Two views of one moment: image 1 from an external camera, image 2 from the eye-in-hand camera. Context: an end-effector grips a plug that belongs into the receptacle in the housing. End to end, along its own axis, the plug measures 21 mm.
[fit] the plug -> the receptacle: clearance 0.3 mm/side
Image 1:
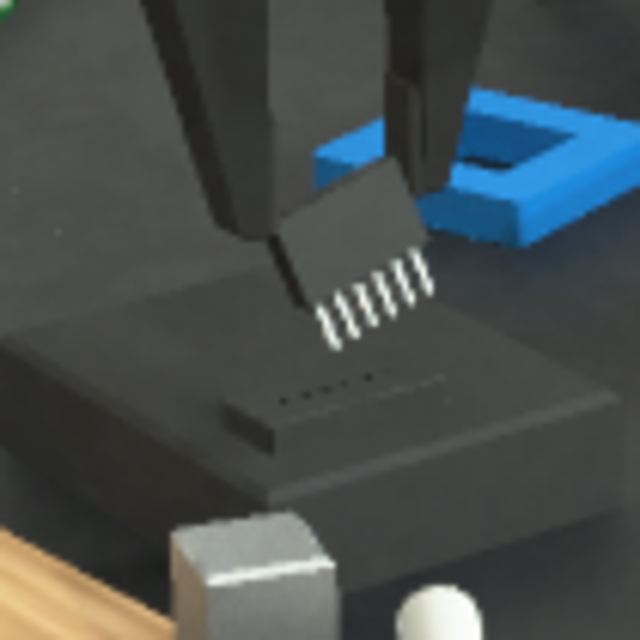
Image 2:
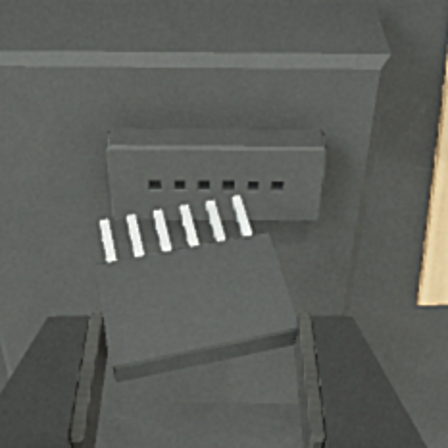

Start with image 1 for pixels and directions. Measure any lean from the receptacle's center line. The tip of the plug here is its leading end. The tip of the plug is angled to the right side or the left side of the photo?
It is angled to the right side.
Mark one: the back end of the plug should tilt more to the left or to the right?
right
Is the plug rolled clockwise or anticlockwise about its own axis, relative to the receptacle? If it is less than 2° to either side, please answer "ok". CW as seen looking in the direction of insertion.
ok
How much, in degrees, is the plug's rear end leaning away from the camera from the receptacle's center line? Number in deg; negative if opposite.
6.3
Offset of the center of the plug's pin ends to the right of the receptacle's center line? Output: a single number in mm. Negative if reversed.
7.1
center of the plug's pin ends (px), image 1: [382, 319]
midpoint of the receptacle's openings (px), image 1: [334, 386]
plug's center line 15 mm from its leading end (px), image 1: [342, 226]
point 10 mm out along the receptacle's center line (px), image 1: [332, 322]
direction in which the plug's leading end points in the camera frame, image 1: [0.35, 0.88, 0.32]
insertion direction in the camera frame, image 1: [-0.01, 0.91, 0.41]
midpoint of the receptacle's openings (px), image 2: [216, 186]
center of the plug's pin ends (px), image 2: [170, 210]
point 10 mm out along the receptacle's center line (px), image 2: [216, 231]
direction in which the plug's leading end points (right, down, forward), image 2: [-0.24, -0.81, 0.53]
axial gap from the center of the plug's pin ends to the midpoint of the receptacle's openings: 10.2 mm
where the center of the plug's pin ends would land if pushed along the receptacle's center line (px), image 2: [174, 163]
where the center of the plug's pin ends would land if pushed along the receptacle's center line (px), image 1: [384, 384]
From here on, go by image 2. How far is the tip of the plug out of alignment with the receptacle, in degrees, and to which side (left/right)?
14.5 degrees, left
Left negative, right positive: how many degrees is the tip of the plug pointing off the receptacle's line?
-14.5°
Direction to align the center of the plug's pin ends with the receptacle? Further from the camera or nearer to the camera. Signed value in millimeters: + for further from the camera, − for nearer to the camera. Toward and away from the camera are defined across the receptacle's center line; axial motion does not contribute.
3.6
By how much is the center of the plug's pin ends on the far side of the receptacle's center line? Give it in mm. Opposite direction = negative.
-3.6
